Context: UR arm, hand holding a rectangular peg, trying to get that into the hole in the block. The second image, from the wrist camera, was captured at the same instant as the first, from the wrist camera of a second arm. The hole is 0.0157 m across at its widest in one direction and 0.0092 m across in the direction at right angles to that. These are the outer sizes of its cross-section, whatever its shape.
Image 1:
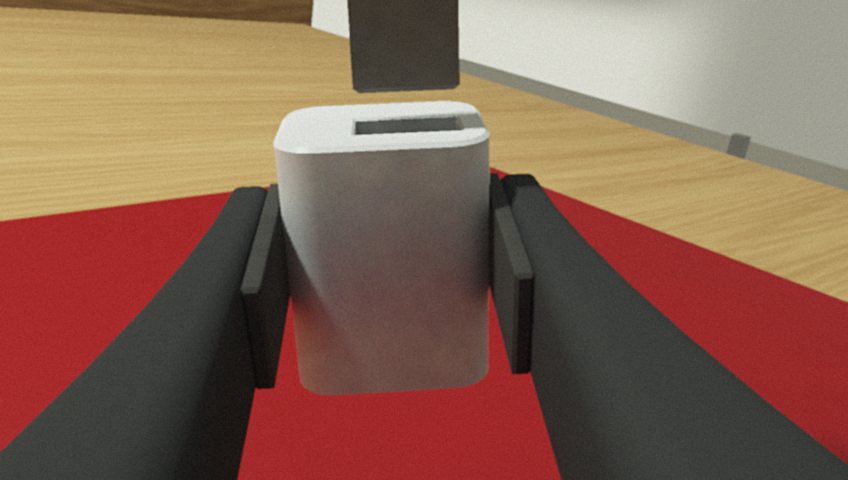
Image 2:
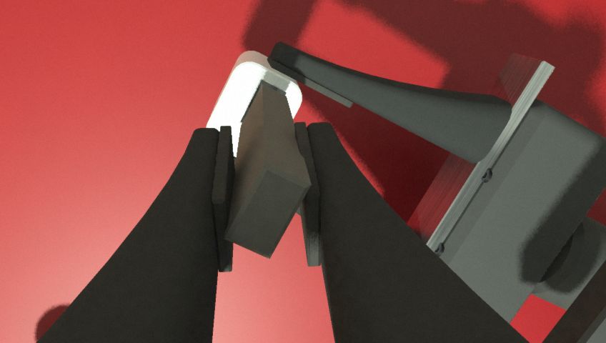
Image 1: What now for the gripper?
It's lined up and straight, so push it straight in.

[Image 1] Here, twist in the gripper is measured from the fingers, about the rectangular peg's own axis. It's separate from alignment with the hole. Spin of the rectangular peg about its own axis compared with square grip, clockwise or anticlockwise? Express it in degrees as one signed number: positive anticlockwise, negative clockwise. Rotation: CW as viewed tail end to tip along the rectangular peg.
-30
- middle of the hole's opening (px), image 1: [406, 124]
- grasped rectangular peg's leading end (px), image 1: [405, 86]
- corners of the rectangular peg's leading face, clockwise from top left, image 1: [359, 82], [449, 79], [453, 89], [358, 93]
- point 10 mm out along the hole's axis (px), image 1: [404, 56]
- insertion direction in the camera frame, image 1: [0.03, 0.92, 0.40]
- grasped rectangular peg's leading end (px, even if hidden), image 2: [263, 110]
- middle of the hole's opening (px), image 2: [263, 107]
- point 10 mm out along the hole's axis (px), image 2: [263, 113]
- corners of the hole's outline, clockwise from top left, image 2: [261, 79], [286, 92], [264, 134], [240, 122]
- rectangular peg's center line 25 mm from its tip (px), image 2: [264, 128]
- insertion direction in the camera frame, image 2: [-0.07, -0.30, 0.95]
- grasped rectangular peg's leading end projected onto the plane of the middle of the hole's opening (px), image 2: [263, 107]
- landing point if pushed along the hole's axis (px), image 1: [406, 124]
